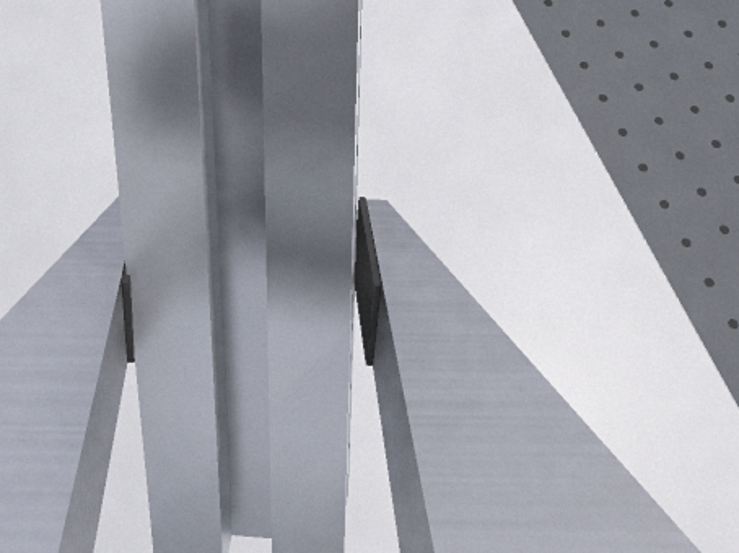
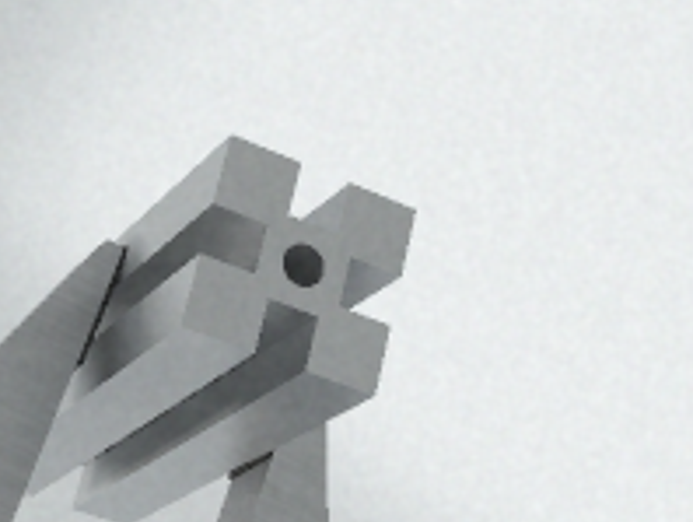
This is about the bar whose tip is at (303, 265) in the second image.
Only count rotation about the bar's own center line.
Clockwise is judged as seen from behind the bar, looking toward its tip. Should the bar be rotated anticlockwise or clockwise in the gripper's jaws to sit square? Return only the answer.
Anticlockwise
